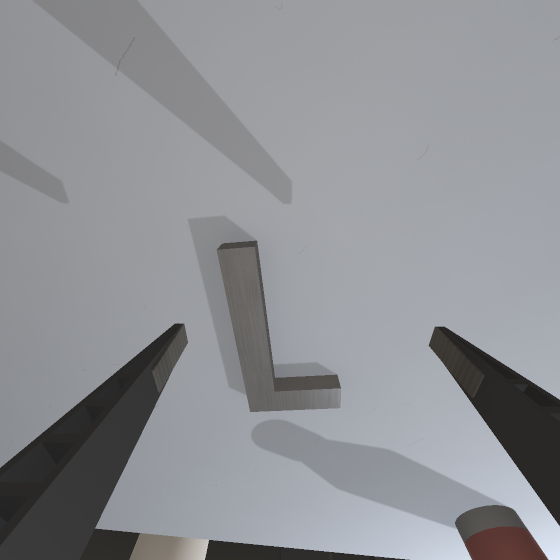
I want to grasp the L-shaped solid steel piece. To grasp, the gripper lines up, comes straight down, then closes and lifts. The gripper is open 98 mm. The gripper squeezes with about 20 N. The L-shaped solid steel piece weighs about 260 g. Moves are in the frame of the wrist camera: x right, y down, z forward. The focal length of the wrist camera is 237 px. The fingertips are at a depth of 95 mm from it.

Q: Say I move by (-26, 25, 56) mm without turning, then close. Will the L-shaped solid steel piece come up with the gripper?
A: Yes
